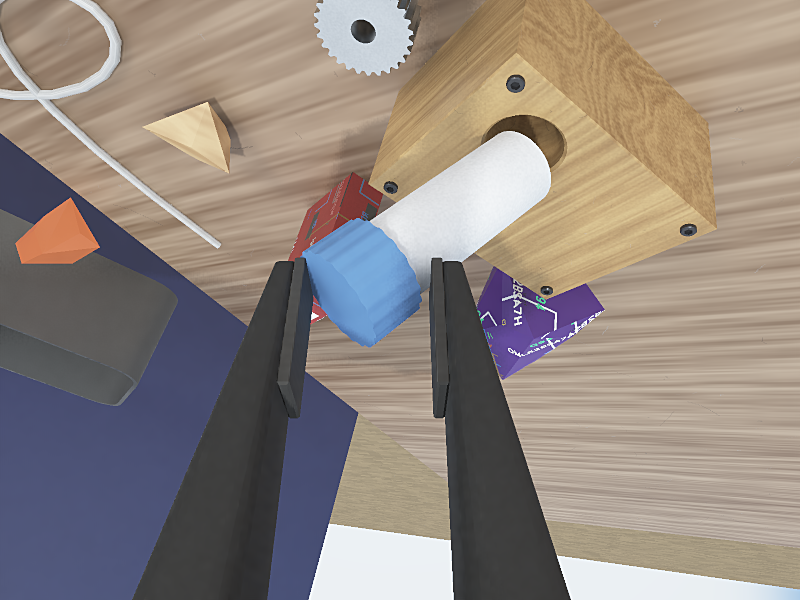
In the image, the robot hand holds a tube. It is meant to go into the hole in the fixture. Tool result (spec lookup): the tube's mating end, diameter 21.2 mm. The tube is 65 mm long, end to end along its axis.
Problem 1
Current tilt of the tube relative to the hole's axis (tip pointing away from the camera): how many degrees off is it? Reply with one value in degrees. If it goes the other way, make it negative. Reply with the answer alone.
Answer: 6
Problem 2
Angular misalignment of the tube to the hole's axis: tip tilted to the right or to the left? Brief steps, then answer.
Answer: Tip at (521, 166)
50 mm back along its center line: (385, 264)
If it were straight, that would be at (497, 324)
The difference has a component of 119.8 px to the left
At about 4.29 px/mm, that's 119.8 / 4.29 = 27.9 mm
Its rear end leans asin(27.9 / 50) = 34° that way, so its tip points to the right
=> Right
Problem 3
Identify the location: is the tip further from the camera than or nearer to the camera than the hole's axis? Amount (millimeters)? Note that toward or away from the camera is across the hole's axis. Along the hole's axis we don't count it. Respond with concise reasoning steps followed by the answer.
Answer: Tip at (521, 166), hole at (523, 148)
Gap along the axis ≈ 5.6 mm
Pushed straight in, it lands at (523, 151)
Its miss has a component of 2.8 px further from the camera
Scale that way ≈ 2.74 px/mm
Offset = 2.8 / 2.74 = 1.0 mm
=> Further, 1.0 mm
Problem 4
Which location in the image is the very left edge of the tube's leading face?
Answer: (494, 151)
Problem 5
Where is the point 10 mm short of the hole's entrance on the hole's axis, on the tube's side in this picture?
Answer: (519, 175)
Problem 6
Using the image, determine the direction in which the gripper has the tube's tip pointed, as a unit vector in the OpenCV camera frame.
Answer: [0.73, -0.56, 0.40]
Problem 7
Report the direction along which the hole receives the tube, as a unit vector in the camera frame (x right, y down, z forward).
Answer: [0.21, -0.84, 0.50]
